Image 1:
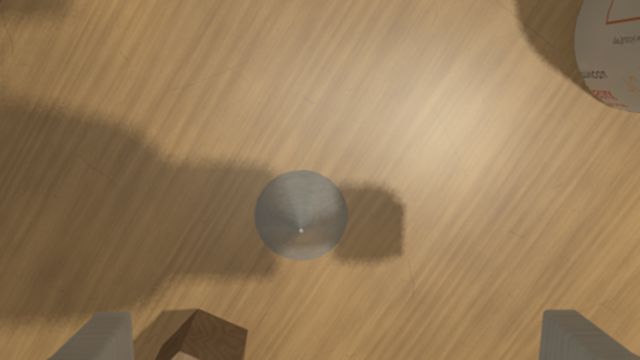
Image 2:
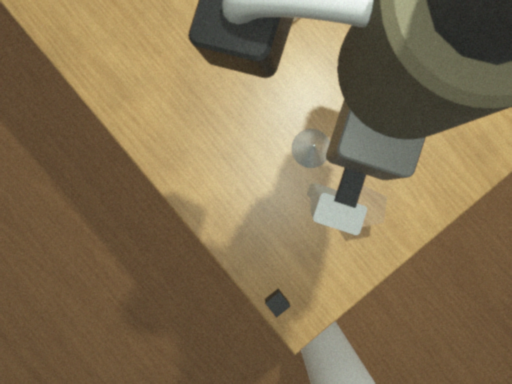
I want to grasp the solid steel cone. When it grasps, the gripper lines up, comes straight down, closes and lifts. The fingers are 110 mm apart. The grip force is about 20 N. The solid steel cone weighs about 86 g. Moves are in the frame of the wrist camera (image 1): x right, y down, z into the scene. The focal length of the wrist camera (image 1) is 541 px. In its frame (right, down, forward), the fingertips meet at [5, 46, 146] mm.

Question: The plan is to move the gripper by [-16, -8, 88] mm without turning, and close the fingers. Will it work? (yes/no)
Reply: no

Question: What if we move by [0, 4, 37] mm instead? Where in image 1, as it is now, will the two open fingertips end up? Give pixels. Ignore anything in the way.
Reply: [171, 327] and [495, 325]

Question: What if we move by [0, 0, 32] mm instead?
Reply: [166, 318] and [499, 317]
